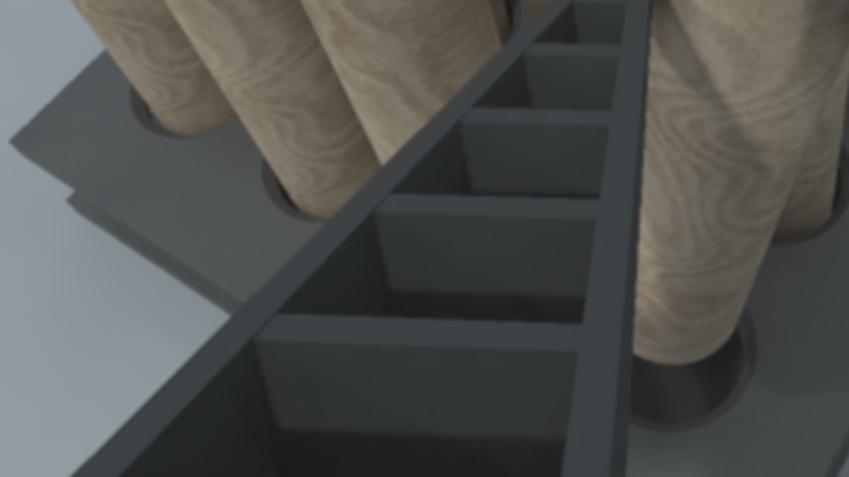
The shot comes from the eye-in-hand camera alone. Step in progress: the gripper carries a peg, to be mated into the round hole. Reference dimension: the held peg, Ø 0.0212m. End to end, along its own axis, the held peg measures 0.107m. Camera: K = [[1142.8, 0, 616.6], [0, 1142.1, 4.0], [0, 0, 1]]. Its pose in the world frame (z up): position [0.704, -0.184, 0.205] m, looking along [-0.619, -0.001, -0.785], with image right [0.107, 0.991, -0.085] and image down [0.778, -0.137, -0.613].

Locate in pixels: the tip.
(669, 294)

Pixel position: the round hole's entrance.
(669, 344)

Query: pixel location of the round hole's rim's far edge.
(661, 275)

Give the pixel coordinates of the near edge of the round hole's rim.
(679, 419)

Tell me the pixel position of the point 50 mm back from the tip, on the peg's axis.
(724, 103)

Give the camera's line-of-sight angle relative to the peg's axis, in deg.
26°

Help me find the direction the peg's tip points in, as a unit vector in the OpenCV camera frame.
[-0.09, 0.63, 0.77]

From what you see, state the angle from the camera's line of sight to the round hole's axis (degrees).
21°

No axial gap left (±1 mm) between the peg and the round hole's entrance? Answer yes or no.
no

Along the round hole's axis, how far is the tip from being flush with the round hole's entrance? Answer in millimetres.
16 mm

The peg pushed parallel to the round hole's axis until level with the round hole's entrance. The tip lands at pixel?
(674, 337)

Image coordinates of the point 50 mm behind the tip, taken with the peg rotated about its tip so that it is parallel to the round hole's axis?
(647, 112)

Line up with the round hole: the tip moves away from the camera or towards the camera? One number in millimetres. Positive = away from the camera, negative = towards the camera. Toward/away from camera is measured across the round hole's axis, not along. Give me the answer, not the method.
-1

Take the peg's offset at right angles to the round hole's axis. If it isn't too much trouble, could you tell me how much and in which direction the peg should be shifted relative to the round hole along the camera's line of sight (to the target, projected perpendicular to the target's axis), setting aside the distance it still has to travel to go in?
1 mm toward the camera

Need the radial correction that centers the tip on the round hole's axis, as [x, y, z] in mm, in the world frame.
[1.0, -0.8, 0.0]

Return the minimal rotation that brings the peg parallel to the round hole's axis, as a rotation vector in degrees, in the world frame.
[10, 0, 0]

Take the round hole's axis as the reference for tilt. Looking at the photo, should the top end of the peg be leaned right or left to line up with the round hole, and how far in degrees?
Left, 10°

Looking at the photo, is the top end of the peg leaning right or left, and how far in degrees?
Right, 10°

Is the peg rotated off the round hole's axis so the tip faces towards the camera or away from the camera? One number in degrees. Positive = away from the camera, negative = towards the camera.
-1

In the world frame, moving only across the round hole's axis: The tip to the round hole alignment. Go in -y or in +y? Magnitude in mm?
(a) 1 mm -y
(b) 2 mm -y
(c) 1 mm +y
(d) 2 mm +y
a
